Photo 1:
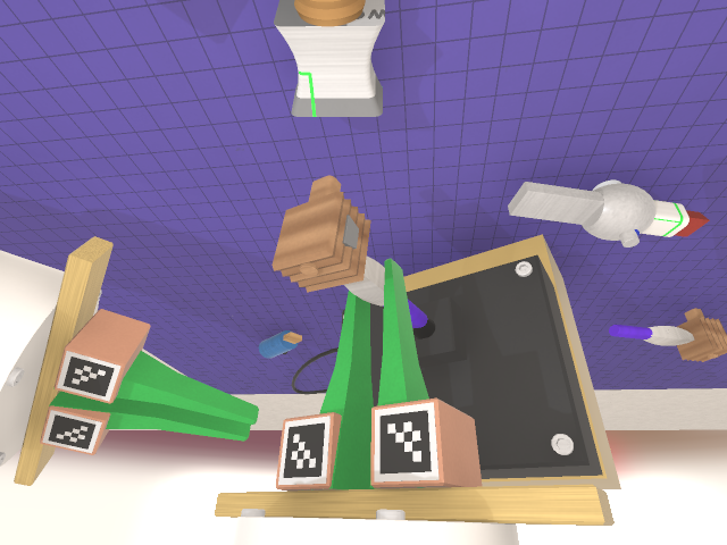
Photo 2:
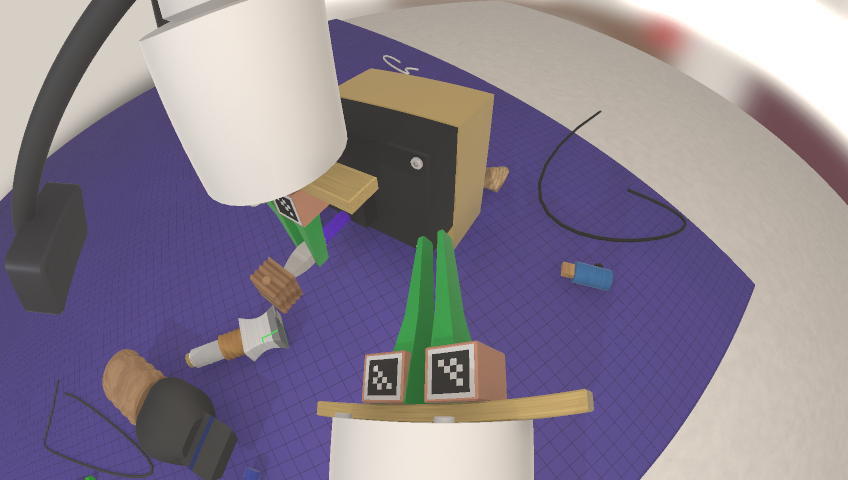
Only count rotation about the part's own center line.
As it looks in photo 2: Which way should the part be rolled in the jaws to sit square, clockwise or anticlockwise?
Anticlockwise
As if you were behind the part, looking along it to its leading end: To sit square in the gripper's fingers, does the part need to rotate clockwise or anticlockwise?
Anticlockwise
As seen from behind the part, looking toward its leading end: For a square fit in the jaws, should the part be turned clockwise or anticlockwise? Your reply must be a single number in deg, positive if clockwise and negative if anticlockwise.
-6
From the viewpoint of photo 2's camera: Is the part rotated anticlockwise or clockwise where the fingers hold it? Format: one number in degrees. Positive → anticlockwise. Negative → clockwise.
-6
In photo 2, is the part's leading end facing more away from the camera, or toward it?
Away
